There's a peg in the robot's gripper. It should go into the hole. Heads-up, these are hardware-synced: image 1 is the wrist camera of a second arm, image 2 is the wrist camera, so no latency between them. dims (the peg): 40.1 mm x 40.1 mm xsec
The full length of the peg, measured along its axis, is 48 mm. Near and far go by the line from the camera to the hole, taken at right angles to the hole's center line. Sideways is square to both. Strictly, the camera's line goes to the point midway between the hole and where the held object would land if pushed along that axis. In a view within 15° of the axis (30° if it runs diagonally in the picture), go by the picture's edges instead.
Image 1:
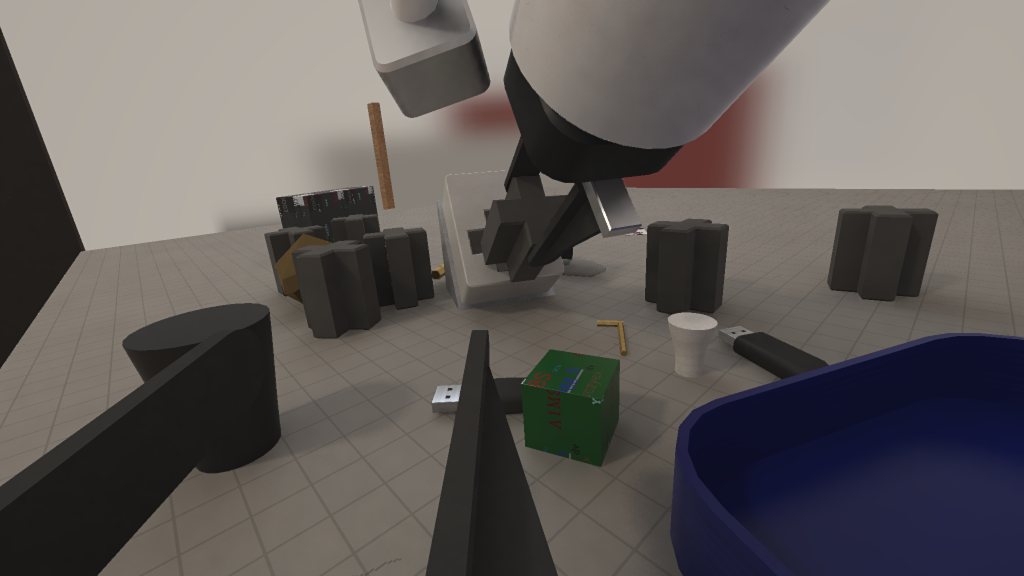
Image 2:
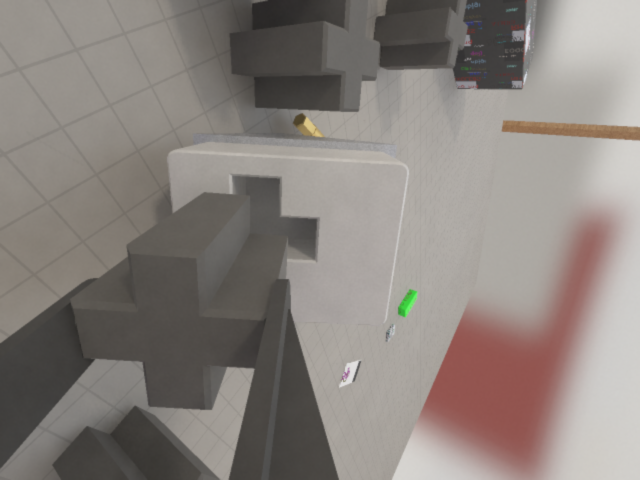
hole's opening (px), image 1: (503, 238)
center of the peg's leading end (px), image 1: (515, 251)
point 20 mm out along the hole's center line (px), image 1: (510, 222)
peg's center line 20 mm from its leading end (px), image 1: (522, 235)
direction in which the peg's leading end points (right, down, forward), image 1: [-0.20, 0.35, 0.91]
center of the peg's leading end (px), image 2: (229, 250)
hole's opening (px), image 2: (256, 237)
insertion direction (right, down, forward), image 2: [0.00, -0.36, 0.93]
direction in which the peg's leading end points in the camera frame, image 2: [0.00, -0.36, 0.93]
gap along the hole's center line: 0.01 cm
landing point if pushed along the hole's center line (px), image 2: (229, 250)
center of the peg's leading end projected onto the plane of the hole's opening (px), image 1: (515, 251)
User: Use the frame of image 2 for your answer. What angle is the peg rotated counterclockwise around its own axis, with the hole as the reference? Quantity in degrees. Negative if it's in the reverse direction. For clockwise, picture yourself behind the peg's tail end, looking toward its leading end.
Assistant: -1
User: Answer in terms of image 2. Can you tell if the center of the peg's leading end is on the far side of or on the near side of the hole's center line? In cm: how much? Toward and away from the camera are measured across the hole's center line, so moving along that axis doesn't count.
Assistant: 0.89 cm to the far side
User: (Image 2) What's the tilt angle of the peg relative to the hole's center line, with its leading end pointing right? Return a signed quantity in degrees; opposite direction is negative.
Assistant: 0
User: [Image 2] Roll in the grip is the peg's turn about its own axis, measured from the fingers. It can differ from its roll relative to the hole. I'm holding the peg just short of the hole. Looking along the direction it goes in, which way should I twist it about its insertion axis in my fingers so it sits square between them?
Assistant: Counterclockwise
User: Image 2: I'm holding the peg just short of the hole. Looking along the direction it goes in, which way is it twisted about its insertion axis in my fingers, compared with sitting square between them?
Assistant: Clockwise
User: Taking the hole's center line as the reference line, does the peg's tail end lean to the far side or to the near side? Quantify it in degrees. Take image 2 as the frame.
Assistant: 0°
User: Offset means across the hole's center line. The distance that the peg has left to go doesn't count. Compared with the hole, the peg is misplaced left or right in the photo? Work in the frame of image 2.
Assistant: Left
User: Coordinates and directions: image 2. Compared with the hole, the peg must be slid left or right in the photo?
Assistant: Right
